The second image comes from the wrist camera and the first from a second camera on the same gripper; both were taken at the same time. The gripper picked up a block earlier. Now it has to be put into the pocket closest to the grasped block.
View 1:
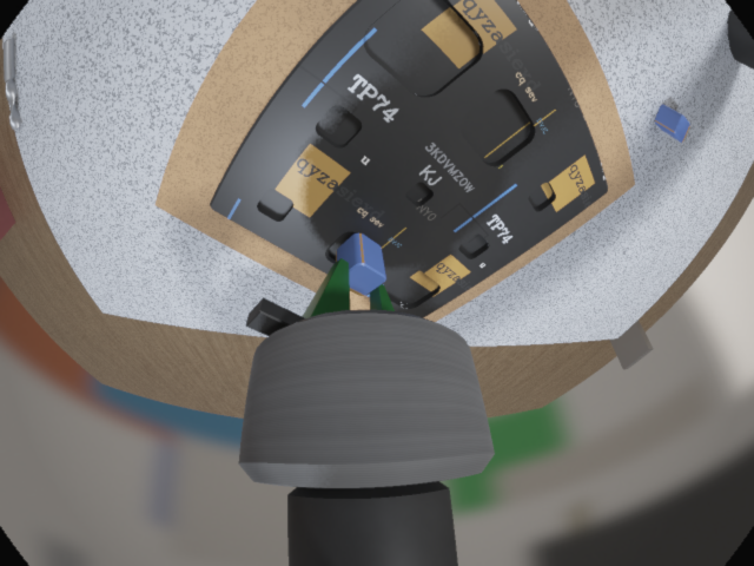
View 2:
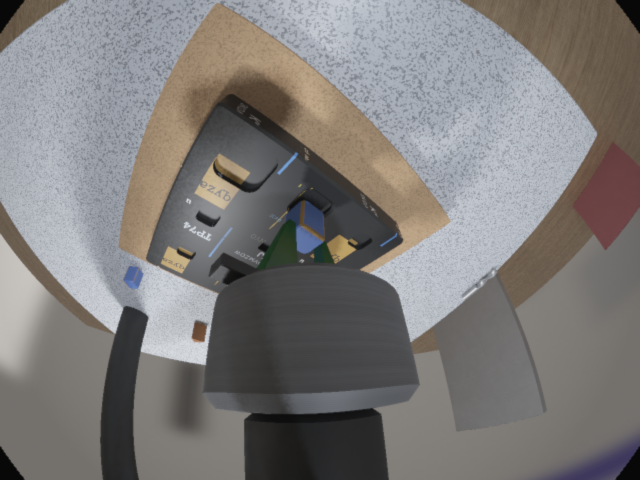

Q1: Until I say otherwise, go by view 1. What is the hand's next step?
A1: Tilt the block's rear end 2.5° left and 2.0° closer to the camera, pivoting on its leading end. Move the block 3.7 mm left and 4.4 mm farther from the camera. Then guide it straight in.
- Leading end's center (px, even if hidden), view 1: (358, 249)
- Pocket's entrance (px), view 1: (352, 253)
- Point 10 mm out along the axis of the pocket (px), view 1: (352, 265)
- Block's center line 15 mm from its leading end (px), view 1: (360, 269)
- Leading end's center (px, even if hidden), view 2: (304, 215)
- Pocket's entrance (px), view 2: (310, 208)
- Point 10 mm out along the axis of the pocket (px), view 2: (311, 218)
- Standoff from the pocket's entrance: 1.6 mm
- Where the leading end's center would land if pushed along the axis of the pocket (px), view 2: (304, 213)
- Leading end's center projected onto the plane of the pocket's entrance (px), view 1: (358, 247)
